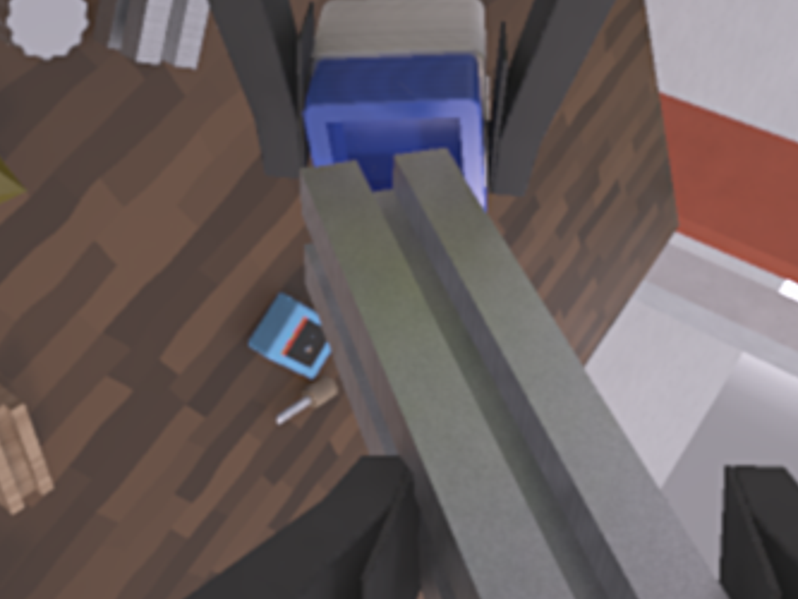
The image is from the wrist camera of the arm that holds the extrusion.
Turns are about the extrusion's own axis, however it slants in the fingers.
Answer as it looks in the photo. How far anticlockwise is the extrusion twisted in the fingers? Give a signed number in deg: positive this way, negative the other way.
-7.7
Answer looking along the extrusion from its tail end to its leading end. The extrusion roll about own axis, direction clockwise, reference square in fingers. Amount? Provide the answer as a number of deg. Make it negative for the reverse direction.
7.7
